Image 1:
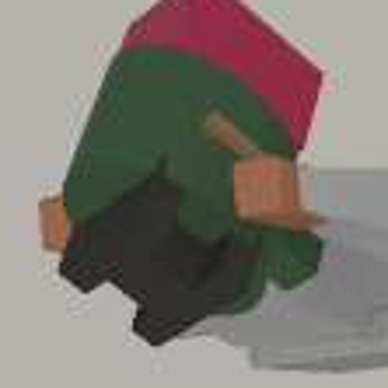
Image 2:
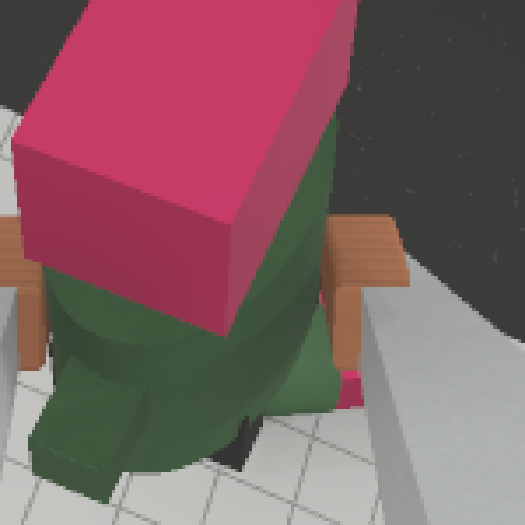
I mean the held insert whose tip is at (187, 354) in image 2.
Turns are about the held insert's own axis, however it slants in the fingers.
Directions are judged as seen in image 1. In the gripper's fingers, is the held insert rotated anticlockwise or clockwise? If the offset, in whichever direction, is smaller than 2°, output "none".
anticlockwise

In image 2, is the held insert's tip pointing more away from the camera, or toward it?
away

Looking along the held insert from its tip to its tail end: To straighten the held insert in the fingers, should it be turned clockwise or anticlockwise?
clockwise

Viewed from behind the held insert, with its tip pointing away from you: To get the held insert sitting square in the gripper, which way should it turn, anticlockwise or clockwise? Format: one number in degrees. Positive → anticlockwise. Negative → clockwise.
23.8

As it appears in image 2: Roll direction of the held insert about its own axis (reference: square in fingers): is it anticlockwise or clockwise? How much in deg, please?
clockwise, 23.8°
